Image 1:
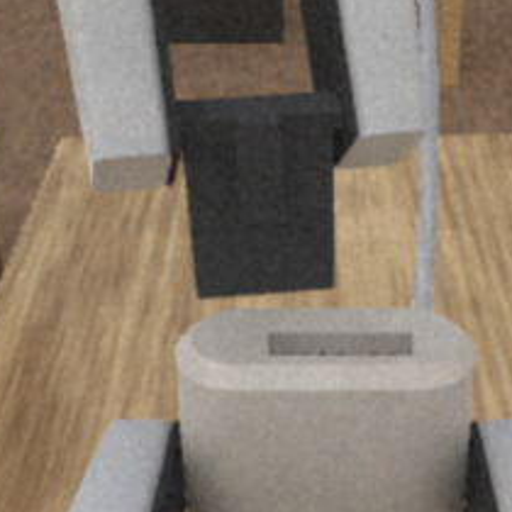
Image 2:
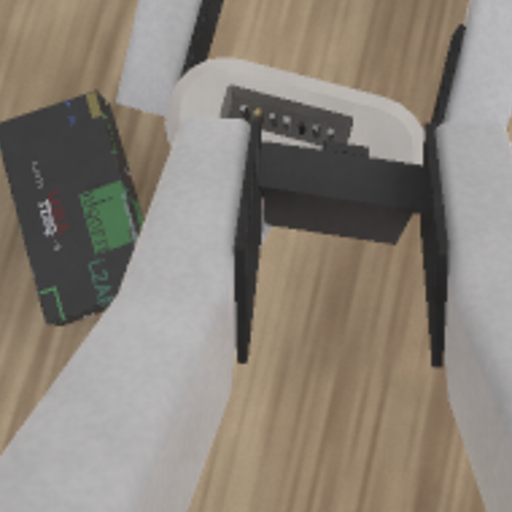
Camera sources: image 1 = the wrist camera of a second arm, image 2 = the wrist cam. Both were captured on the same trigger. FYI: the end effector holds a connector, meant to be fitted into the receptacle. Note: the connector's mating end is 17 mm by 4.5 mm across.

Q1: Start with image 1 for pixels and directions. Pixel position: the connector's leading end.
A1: [265, 284]
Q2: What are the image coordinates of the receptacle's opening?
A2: [340, 343]
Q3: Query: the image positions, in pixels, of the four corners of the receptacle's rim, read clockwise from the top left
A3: [266, 332], [413, 332], [416, 355], [264, 355]
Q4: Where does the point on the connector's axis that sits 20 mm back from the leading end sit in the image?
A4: [257, 144]
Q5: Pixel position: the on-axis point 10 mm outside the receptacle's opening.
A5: [340, 268]
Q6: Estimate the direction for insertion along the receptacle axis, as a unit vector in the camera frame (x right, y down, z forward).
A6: [0.00, 0.87, 0.49]
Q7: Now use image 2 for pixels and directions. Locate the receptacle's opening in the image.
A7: [286, 118]
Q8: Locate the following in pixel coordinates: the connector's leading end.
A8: [332, 217]
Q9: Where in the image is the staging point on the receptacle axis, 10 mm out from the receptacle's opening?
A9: [283, 105]
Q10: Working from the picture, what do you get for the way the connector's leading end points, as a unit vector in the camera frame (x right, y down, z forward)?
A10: [-0.02, 0.39, 0.92]
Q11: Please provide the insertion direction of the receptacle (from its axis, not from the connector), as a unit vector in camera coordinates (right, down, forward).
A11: [0.02, 0.29, 0.96]
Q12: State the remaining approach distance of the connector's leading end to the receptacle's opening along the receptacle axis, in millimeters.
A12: 1 mm
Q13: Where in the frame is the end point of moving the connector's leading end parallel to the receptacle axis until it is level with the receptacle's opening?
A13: [332, 218]
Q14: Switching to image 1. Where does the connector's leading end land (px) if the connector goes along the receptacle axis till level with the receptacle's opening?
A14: [265, 295]
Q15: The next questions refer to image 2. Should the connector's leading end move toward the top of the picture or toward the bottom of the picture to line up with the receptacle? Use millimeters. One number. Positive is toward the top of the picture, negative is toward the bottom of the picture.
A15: +13
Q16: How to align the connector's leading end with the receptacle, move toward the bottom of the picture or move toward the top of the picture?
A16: Up
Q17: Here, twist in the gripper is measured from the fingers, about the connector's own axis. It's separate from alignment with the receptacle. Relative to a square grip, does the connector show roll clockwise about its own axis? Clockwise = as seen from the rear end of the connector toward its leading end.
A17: Yes
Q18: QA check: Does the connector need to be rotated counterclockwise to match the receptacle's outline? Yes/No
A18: No
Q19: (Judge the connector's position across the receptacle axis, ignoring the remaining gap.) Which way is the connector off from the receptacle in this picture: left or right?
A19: right
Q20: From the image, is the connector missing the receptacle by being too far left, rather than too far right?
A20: No
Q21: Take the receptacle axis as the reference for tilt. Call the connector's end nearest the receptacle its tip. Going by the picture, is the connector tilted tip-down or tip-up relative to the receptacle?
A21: tip-down
